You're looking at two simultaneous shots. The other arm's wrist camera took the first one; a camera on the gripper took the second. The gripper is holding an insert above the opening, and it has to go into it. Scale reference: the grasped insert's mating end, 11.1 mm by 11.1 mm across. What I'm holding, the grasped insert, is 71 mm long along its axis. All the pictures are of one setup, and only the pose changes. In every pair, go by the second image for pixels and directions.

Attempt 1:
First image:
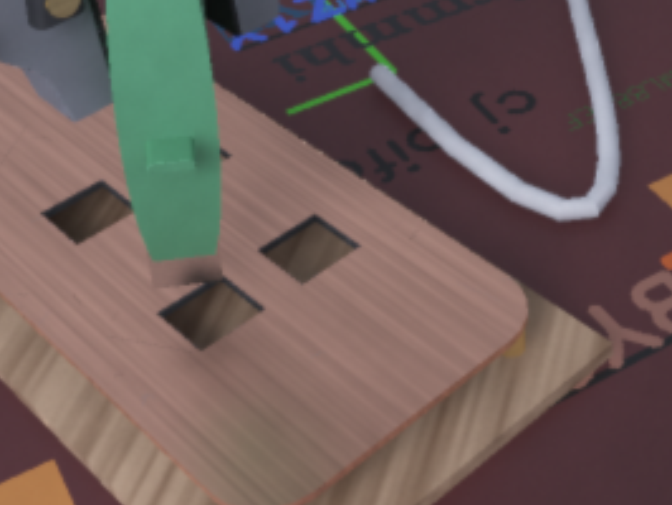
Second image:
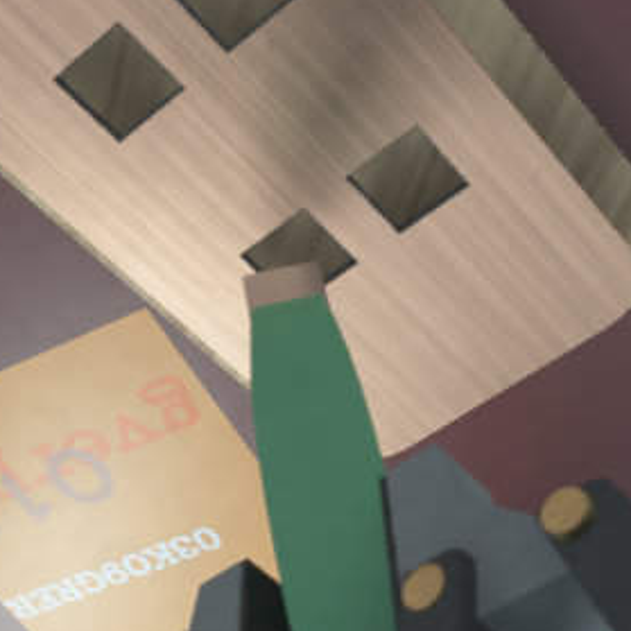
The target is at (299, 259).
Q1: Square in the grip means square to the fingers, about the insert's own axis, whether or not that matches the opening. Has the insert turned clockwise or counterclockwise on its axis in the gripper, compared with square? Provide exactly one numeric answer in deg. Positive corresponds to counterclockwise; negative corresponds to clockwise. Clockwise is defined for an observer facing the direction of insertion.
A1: -32
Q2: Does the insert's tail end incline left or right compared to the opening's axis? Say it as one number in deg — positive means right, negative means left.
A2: 7
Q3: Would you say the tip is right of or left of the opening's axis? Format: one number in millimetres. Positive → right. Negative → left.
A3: -2
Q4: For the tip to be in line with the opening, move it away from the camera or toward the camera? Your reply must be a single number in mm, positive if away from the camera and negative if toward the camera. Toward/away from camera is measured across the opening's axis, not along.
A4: 1
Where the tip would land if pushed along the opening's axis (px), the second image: (284, 253)
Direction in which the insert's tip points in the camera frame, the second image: [-0.13, -0.64, 0.76]

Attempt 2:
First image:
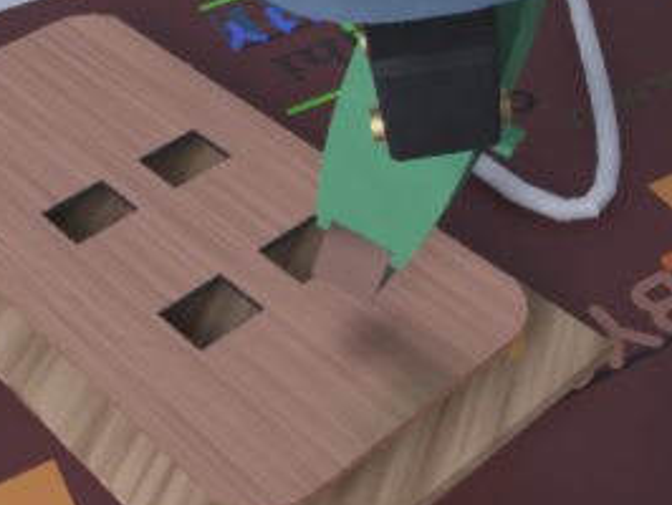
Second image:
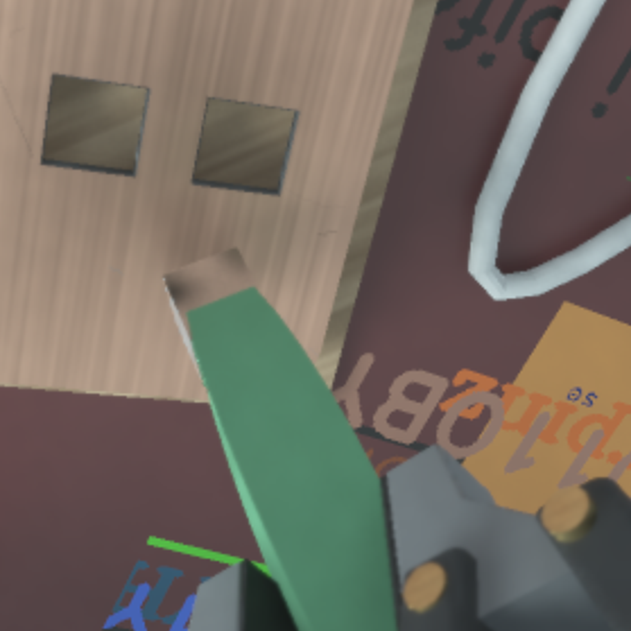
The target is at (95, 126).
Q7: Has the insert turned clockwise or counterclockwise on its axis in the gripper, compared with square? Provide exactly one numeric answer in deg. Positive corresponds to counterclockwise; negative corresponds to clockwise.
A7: -33
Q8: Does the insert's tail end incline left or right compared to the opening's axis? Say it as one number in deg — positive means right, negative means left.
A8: 12
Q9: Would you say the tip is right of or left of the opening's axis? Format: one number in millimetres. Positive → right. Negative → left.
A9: 12
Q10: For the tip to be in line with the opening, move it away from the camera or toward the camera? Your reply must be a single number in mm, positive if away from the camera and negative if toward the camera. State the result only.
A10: -23
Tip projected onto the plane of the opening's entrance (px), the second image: (199, 258)
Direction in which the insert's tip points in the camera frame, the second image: [-0.37, -0.68, 0.63]

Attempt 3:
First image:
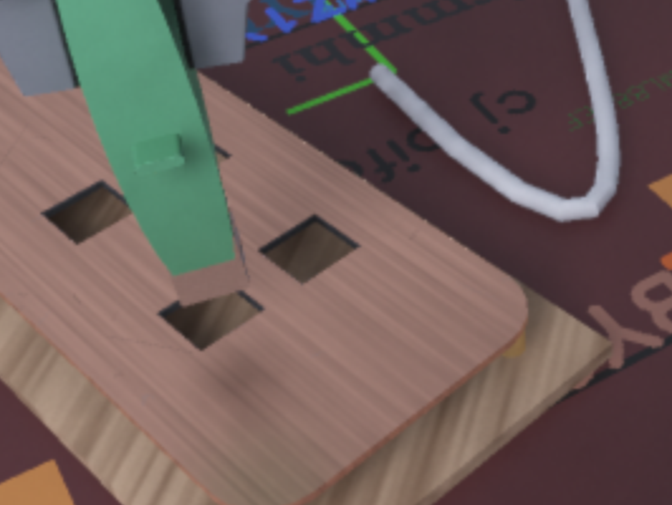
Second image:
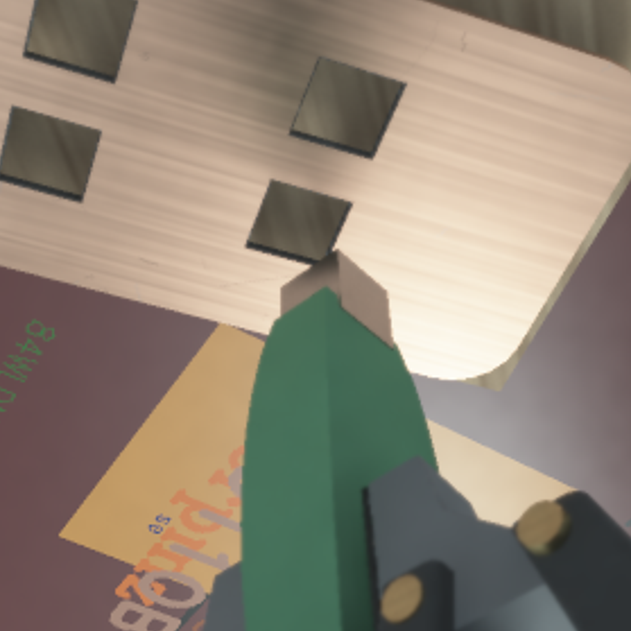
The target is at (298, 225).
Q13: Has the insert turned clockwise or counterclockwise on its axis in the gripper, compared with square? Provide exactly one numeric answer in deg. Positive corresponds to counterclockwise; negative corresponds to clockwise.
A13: 2
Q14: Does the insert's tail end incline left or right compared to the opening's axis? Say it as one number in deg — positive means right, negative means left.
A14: 0
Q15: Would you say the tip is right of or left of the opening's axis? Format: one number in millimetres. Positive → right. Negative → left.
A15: 5
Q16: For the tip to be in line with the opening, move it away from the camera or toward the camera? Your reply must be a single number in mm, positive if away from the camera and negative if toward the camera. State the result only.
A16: -3
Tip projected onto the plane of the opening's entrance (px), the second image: (330, 238)
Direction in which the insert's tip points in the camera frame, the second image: [0.00, -0.64, 0.77]

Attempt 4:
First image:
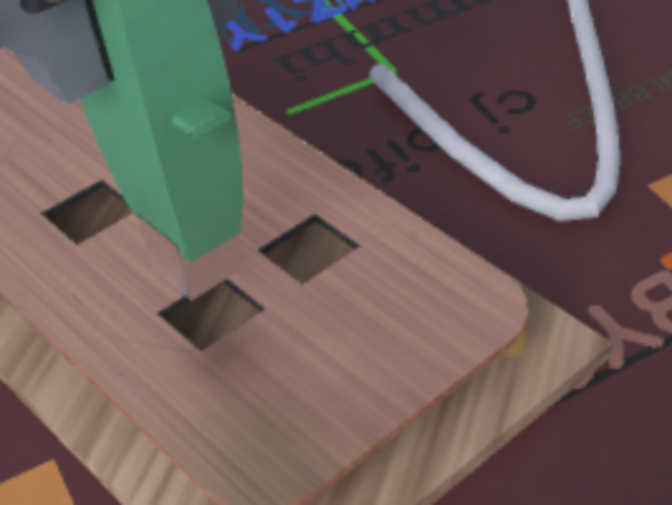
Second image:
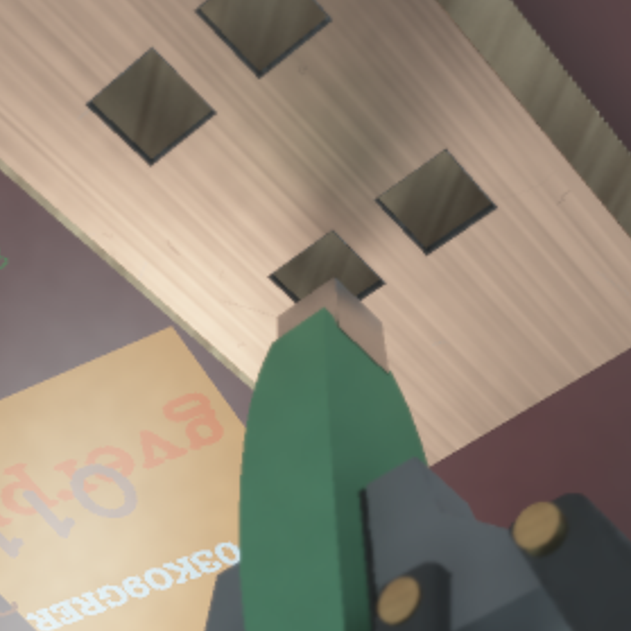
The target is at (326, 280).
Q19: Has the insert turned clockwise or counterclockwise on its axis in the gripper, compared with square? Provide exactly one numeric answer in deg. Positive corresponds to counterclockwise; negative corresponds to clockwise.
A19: 0
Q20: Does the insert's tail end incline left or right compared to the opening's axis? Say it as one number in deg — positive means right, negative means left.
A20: 0
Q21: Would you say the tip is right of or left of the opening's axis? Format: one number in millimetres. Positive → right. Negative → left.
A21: 0
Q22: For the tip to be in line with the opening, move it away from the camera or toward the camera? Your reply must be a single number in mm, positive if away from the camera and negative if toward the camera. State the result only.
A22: 0
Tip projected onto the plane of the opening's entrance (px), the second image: (326, 280)
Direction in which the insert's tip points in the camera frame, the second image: [0.00, -0.54, 0.84]

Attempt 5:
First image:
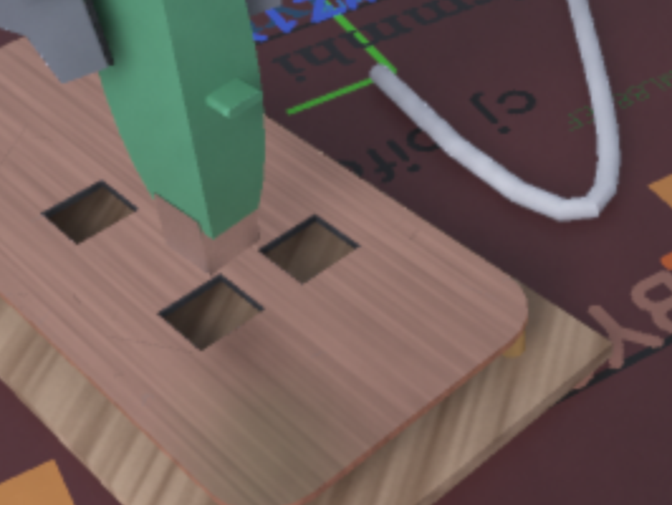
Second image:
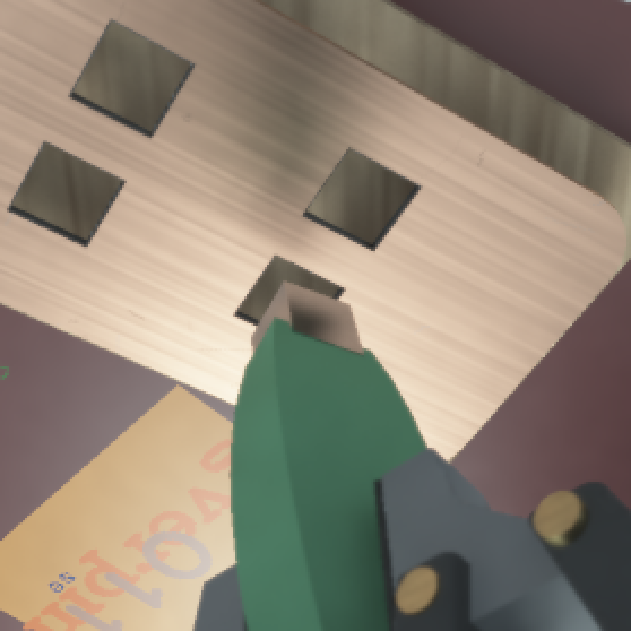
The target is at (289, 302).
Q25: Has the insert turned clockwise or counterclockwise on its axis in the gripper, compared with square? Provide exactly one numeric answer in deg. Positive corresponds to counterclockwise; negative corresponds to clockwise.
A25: 22
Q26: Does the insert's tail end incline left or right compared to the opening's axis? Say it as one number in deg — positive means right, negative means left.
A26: 3
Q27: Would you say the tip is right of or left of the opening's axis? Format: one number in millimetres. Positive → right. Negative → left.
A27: 1
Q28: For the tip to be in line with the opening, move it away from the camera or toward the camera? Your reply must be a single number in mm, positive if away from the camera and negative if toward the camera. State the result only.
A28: 4
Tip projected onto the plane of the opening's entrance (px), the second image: (294, 277)
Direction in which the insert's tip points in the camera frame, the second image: [-0.10, -0.54, 0.84]

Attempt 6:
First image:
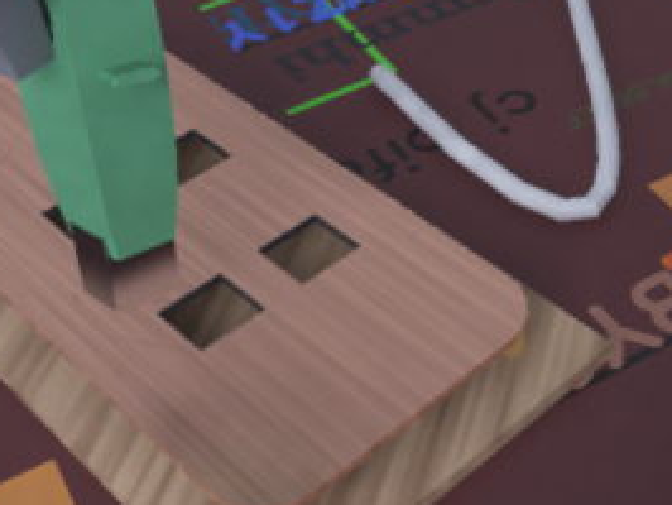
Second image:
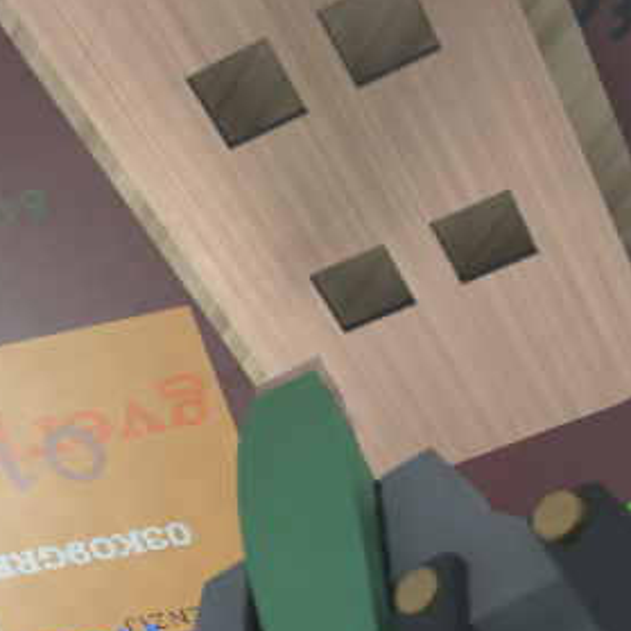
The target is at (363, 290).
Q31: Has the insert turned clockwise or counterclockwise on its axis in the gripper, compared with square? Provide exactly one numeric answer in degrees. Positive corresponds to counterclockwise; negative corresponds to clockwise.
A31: -13
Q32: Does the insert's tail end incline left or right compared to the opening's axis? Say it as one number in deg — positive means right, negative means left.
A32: 5
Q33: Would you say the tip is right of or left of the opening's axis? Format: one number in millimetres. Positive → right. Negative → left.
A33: -11
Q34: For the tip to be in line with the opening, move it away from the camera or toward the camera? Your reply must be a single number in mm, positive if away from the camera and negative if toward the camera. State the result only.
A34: -8
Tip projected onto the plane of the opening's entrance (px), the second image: (300, 333)
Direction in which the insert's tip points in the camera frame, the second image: [-0.06, -0.27, 0.96]
